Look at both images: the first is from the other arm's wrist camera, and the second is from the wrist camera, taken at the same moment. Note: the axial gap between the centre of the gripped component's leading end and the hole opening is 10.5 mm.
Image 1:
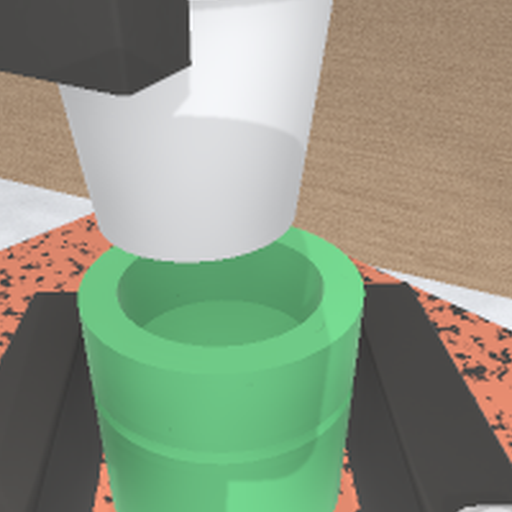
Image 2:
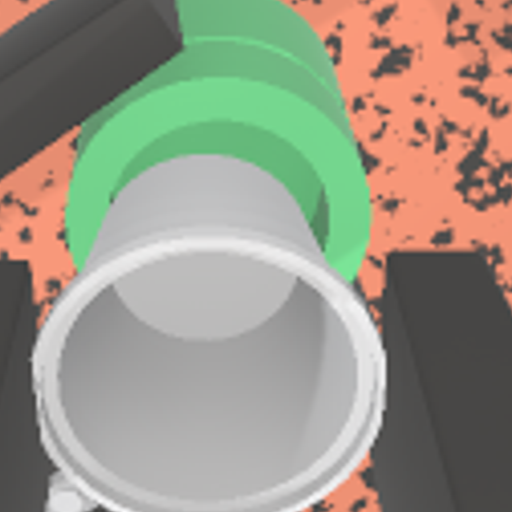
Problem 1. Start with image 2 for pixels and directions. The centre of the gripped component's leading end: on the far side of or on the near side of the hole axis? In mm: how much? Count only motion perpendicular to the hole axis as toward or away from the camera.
near side, 2.1 mm
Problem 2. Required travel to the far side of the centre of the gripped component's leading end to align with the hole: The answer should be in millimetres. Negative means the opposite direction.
2.1
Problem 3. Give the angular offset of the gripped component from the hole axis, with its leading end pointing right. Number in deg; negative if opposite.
-0.2
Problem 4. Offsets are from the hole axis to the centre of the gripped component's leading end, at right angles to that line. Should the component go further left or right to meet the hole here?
right
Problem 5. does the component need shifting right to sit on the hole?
yes
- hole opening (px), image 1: (220, 284)
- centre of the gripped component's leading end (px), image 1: (195, 211)
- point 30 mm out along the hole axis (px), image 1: (213, 37)
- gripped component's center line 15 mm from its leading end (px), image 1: (189, 83)
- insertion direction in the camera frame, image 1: [0.03, 0.76, 0.64]
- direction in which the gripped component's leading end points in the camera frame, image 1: [0.04, 0.77, 0.64]
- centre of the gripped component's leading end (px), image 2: (204, 253)
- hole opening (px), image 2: (218, 226)
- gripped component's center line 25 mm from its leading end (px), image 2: (207, 377)
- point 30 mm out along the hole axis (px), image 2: (223, 364)
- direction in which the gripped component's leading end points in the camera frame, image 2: [0.00, -0.58, 0.81]
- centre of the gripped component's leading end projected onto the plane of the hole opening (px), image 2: (203, 211)
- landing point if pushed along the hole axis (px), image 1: (199, 286)
